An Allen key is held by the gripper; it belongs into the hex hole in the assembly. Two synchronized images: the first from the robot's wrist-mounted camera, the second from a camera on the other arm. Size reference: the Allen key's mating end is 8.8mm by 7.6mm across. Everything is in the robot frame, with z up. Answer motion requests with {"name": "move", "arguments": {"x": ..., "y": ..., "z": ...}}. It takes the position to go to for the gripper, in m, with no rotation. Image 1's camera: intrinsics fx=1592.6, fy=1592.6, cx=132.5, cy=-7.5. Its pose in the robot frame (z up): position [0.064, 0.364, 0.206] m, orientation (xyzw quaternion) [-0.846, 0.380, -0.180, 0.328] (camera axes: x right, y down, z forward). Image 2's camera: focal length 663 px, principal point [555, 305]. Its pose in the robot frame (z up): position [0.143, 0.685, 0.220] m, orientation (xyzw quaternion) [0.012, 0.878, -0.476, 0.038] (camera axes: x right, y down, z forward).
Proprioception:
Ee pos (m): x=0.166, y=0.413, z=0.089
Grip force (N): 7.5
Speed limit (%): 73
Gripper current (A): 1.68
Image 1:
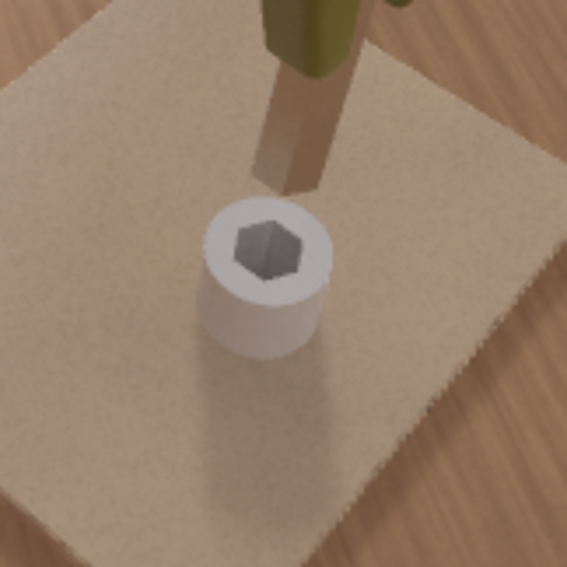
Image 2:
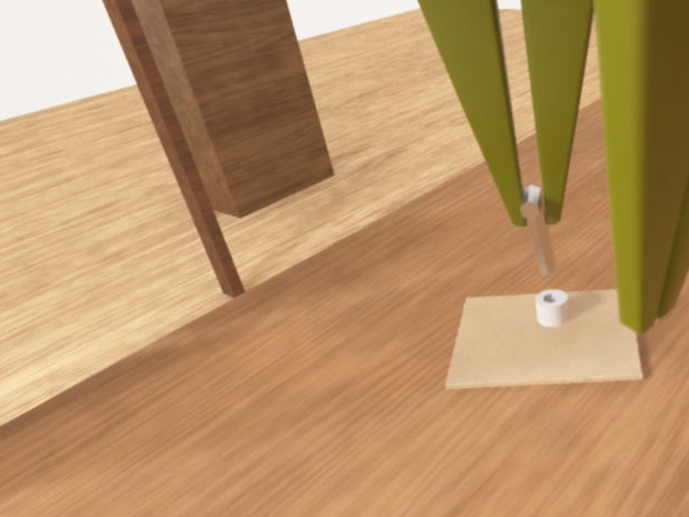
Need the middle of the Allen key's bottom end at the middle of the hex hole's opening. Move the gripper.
{"name": "move", "arguments": {"x": 0.166, "y": 0.413, "z": 0.074}}
